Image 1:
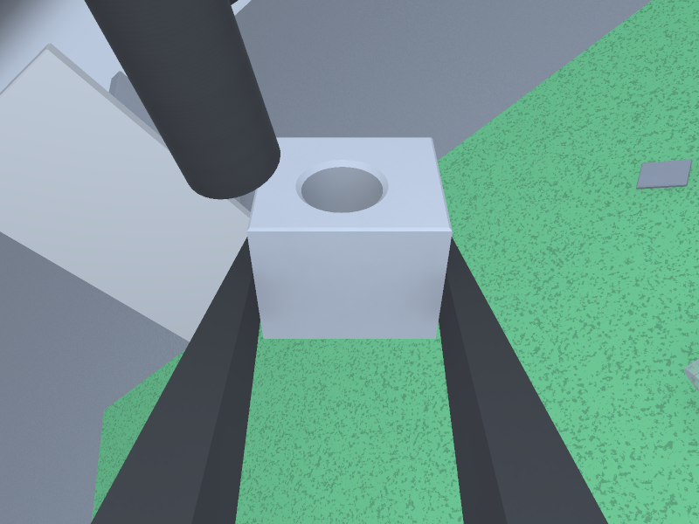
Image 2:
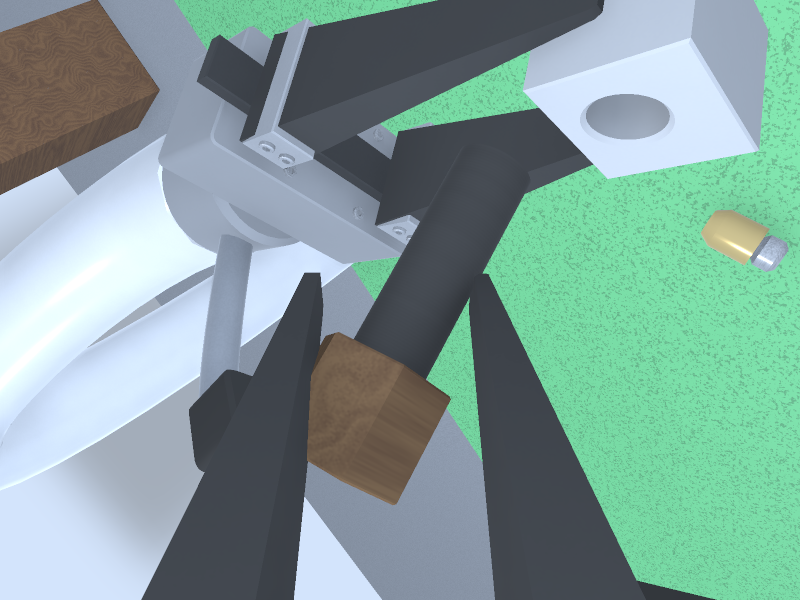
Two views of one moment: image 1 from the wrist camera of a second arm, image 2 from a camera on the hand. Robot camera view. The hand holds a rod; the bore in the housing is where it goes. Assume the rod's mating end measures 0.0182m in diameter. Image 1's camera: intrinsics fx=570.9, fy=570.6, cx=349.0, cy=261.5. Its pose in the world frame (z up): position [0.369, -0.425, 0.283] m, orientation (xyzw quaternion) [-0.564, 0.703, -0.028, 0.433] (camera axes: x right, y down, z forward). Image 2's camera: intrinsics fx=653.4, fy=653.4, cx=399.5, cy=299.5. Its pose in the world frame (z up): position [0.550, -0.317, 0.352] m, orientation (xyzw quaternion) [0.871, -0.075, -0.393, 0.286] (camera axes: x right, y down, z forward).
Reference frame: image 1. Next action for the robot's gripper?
Tilt the rod's tail end 10° right and 13° farther from the camera, pivoting on its tip. Move the rod 22.2 mm right and 18.3 mm farther from the camera. Then guide it straight in.
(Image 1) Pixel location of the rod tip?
(232, 161)
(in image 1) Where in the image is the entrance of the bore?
(342, 184)
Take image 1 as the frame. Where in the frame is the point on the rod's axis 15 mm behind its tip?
(204, 97)
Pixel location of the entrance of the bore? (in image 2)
(626, 121)
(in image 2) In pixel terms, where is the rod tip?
(494, 167)
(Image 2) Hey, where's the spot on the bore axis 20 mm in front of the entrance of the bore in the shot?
(615, 195)
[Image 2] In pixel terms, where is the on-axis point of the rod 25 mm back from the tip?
(445, 257)
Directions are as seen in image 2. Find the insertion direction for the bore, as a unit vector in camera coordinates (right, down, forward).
[0.22, -0.93, 0.28]
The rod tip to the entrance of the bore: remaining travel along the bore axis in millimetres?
19.3 mm
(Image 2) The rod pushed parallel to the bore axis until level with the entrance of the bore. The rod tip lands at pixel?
(509, 98)
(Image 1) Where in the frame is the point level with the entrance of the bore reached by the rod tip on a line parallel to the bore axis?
(245, 241)
